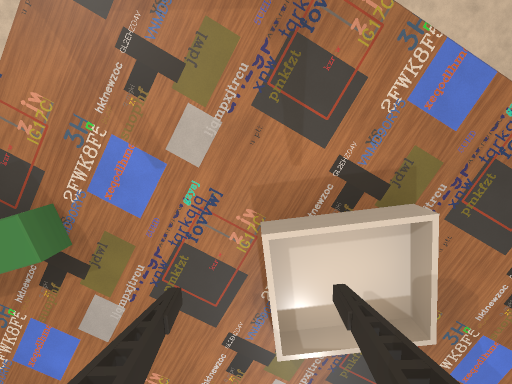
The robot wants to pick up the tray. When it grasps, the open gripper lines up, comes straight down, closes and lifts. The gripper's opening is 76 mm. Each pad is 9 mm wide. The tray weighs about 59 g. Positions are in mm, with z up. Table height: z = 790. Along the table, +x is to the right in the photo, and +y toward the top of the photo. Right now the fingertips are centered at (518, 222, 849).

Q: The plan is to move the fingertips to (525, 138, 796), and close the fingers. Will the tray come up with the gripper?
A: No

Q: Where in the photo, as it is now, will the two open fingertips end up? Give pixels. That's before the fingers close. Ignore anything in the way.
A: (216, 351) and (313, 349)

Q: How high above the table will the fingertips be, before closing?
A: 6 mm

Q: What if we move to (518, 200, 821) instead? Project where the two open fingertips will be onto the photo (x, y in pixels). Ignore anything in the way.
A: (196, 300) and (316, 297)

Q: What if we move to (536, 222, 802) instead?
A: (227, 254) and (337, 251)
